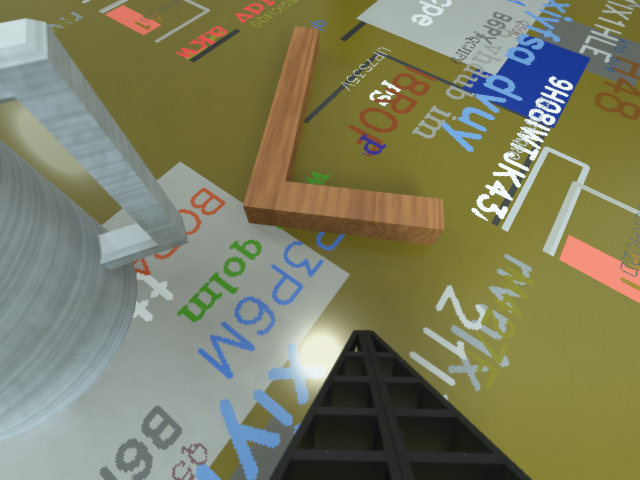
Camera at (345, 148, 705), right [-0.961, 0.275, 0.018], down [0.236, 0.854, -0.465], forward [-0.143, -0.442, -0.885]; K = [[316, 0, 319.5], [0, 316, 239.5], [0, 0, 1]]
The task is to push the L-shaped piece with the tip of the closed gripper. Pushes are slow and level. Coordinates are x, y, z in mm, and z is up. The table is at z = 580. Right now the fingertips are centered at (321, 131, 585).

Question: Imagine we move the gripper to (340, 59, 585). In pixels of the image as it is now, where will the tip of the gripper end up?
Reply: (272, 194)

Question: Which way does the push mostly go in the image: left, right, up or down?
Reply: up

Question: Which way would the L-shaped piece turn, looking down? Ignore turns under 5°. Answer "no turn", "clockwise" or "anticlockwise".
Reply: clockwise
